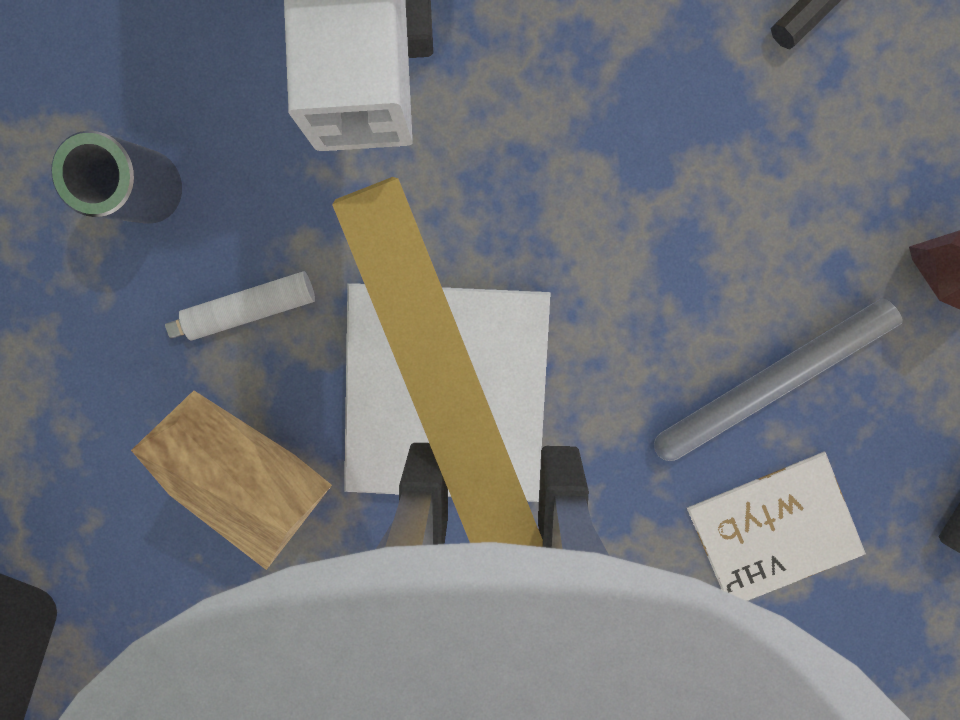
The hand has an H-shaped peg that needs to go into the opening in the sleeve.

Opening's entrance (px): (354, 129)
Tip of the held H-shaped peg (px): (368, 193)
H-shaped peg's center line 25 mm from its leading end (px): (425, 335)
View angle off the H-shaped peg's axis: 78°
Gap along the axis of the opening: 5 mm
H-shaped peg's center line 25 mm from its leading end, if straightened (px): (375, 345)
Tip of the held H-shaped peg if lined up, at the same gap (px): (356, 165)
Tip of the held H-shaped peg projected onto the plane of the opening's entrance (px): (366, 161)
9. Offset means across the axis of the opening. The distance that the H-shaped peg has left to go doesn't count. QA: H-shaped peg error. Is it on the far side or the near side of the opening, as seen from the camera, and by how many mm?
Far side, 13 mm
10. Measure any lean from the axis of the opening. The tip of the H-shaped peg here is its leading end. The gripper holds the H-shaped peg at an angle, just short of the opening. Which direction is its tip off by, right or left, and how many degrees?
Left, 19 degrees
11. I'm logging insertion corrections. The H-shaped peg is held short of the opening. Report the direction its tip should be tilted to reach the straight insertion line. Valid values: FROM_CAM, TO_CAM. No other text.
FROM_CAM
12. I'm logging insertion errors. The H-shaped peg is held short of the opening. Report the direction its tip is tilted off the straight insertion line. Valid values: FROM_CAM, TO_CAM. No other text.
TO_CAM
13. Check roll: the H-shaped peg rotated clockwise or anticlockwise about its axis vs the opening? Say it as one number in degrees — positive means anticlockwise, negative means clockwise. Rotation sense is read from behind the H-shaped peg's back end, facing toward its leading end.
-2
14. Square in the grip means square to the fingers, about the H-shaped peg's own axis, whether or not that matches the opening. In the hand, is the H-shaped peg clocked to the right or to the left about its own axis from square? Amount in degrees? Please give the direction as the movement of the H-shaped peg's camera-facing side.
4° right
